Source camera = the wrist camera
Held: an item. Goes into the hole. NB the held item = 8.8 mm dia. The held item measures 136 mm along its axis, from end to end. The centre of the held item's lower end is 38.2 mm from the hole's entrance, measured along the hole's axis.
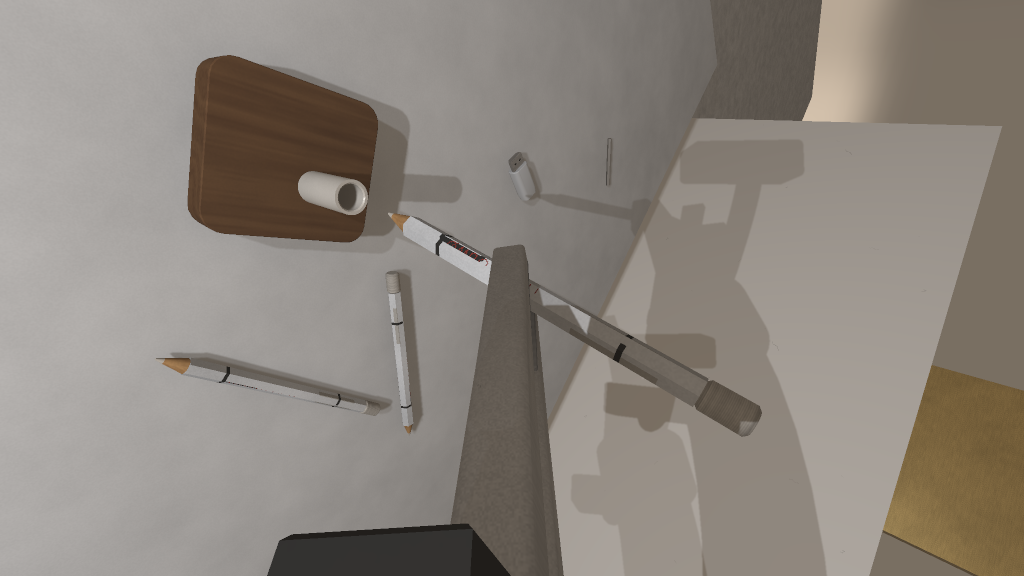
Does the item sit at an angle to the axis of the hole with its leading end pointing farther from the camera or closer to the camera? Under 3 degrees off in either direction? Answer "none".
Closer
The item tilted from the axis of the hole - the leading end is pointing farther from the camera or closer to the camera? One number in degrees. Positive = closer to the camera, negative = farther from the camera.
10
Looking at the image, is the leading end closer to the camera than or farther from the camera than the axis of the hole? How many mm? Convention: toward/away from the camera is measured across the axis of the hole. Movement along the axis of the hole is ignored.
6.0 mm closer
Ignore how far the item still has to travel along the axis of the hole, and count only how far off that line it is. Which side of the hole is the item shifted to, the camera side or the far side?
The camera side, 6.0 mm.
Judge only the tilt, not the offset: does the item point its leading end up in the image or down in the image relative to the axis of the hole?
Up
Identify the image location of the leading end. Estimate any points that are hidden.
[388, 213]
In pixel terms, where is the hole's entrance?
[351, 197]
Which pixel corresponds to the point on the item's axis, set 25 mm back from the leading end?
[435, 240]
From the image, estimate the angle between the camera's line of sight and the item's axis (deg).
46
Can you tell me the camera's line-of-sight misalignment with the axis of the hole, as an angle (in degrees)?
30
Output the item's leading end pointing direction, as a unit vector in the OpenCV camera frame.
[-0.79, -0.45, 0.42]
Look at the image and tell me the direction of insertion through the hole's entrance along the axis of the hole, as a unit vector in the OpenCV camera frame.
[-0.75, -0.27, 0.60]
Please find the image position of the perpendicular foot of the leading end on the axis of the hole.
[402, 211]
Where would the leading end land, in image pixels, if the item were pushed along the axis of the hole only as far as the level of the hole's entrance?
[338, 199]
